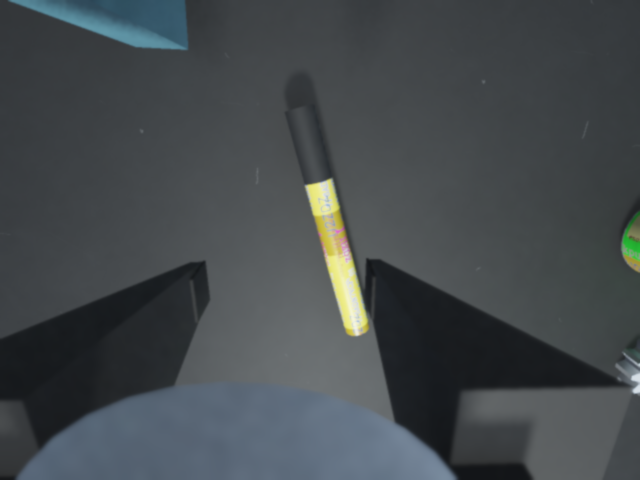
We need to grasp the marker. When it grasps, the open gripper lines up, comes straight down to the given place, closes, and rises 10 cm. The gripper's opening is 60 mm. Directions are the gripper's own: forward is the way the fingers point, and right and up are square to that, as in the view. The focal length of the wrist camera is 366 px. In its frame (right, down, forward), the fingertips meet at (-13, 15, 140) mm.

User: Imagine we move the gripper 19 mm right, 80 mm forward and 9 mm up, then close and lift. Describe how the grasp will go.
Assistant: It's held firmly, and lifts cleanly.

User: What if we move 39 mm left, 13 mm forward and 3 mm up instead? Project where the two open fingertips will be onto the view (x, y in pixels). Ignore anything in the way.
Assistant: (121, 261) and (268, 259)

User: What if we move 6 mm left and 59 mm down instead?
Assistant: (208, 403) and (346, 400)
